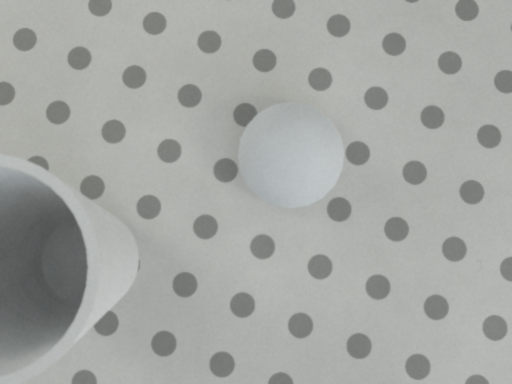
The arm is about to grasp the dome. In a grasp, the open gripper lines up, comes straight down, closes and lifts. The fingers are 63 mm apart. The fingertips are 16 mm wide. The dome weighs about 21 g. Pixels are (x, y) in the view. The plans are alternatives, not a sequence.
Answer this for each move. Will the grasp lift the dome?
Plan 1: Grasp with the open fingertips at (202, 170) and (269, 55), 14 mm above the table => No.
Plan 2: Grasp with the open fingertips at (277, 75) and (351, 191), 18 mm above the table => No.
